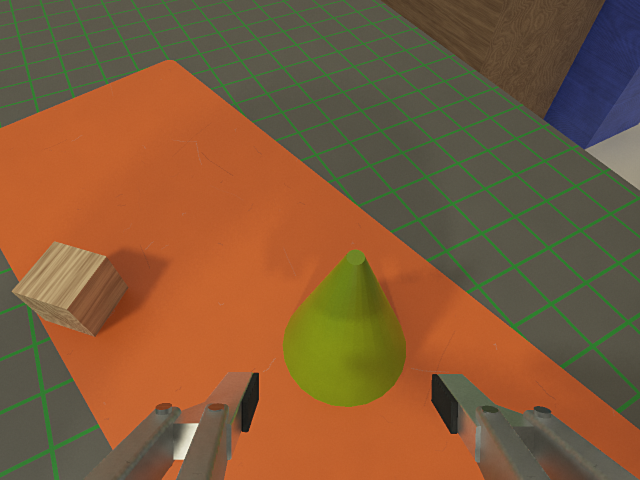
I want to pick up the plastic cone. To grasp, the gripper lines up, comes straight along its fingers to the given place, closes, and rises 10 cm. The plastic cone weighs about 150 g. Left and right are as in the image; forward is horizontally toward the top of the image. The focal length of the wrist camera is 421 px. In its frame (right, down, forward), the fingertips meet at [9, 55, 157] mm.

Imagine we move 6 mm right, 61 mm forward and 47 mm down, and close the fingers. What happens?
It's held firmly, and lifts cleanly.

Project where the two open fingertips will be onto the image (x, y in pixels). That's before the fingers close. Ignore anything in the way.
[289, 300] and [406, 302]
